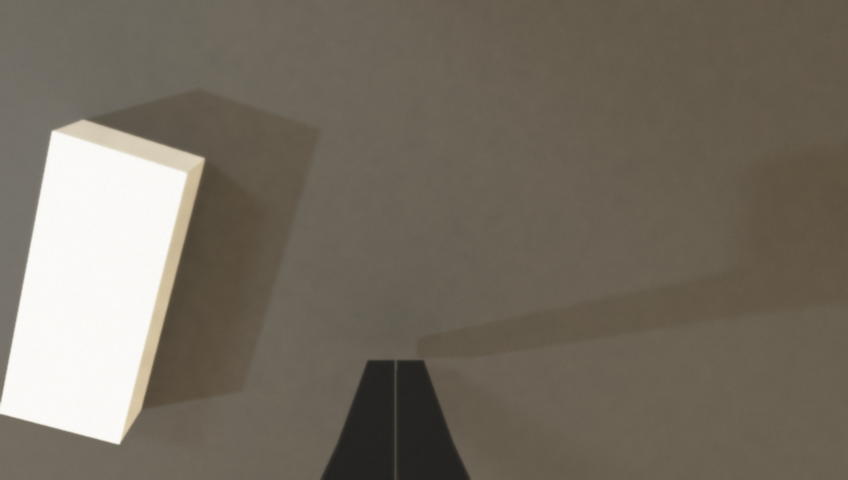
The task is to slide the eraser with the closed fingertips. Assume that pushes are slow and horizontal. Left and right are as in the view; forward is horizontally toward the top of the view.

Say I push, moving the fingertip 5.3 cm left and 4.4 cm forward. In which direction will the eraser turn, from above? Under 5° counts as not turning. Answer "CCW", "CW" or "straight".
CCW

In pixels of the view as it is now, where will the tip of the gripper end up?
[77, 141]

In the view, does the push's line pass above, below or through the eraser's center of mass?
Above it
